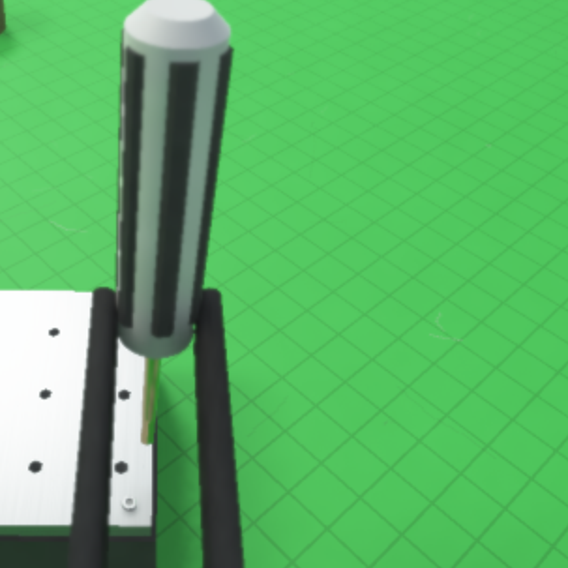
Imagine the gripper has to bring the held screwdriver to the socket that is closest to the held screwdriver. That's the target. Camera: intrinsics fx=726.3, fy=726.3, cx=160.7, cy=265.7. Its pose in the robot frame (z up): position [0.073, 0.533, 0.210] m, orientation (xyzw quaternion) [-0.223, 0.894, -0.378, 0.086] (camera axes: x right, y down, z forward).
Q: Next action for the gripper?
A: Swing the held screwdriver's top 3° left and 4° closer to the camera, pivoting on its tip. Shift the held screwdriver 7 mm left. Then push it straight in.
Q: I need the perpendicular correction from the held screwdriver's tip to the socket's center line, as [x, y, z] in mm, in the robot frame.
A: [5.7, 3.4, 0.0]
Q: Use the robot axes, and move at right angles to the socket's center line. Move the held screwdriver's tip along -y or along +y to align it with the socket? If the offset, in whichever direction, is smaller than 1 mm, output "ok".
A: +y
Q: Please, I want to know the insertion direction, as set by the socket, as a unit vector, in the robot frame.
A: [0.00, 0.00, -1.00]
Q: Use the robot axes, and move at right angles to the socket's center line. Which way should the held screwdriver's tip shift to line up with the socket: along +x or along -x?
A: +x
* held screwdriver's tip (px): (146, 440)
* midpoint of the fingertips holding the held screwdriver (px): (156, 317)
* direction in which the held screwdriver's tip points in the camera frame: [-0.06, 0.76, 0.65]
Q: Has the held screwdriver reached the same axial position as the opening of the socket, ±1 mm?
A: no
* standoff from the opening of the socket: 12 mm
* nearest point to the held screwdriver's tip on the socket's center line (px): (119, 441)
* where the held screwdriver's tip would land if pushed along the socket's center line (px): (146, 466)
